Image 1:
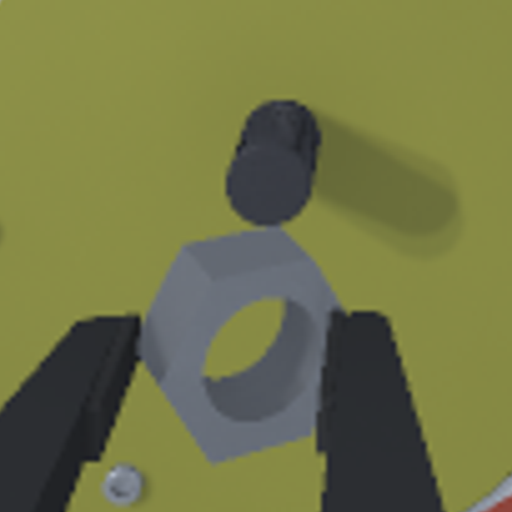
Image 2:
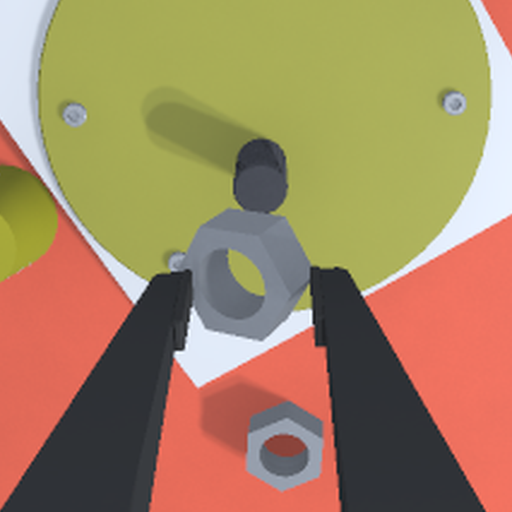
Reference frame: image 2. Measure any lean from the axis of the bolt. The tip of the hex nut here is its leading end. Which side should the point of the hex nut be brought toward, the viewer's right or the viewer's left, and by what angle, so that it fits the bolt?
The viewer's left, 27°

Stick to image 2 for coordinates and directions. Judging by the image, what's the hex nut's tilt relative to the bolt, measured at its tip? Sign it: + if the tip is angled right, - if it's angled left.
27°
